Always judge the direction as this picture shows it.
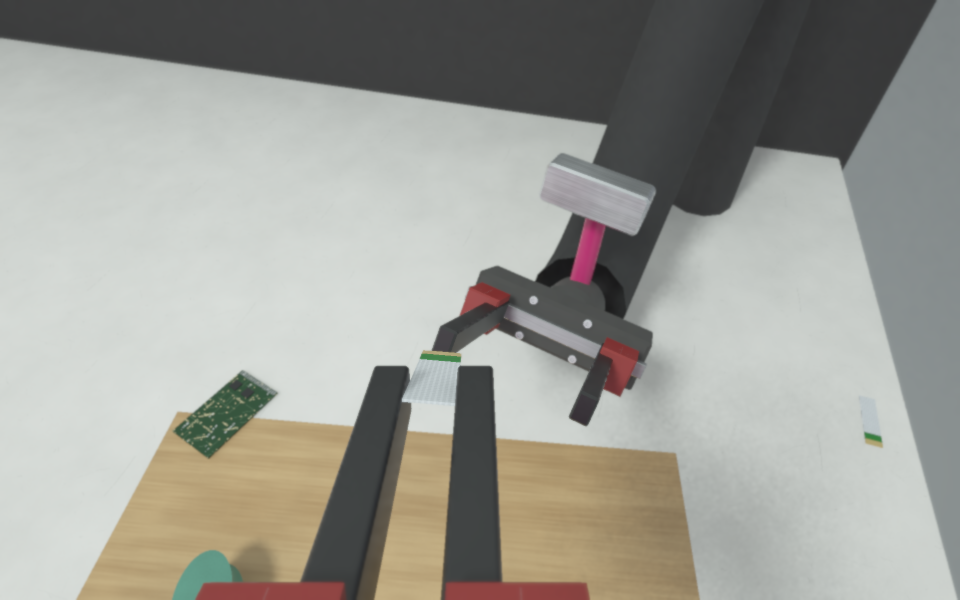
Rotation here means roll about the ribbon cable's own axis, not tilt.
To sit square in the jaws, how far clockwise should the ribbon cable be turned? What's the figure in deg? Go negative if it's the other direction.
-5
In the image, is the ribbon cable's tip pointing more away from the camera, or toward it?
away
